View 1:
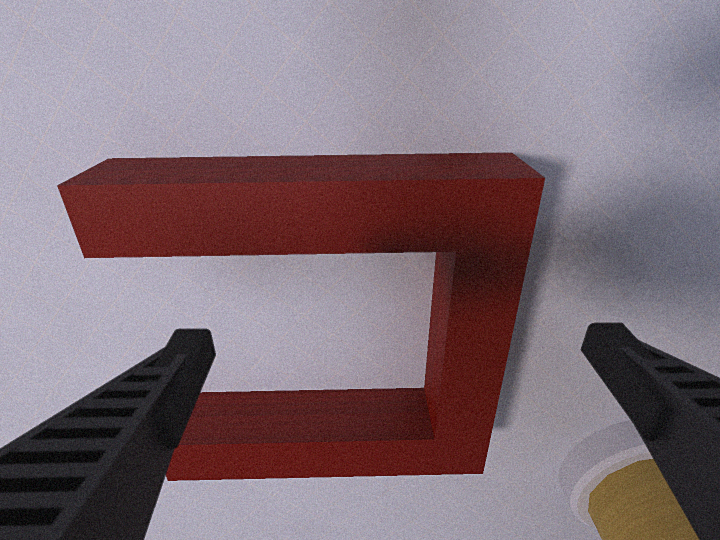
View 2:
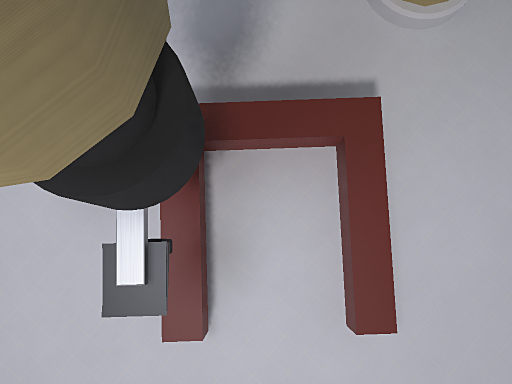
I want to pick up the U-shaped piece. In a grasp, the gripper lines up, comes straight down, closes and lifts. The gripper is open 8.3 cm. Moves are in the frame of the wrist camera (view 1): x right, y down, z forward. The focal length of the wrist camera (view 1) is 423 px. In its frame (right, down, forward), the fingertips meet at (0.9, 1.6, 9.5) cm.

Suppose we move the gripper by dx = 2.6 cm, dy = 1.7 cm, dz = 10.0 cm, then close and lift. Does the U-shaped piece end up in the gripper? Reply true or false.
true

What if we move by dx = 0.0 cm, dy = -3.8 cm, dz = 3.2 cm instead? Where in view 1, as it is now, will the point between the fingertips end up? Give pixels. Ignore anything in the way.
(389, 194)

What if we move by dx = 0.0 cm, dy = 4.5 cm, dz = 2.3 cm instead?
(392, 486)

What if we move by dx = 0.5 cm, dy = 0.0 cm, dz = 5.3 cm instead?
(400, 314)

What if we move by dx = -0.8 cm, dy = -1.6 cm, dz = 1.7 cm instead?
(363, 269)
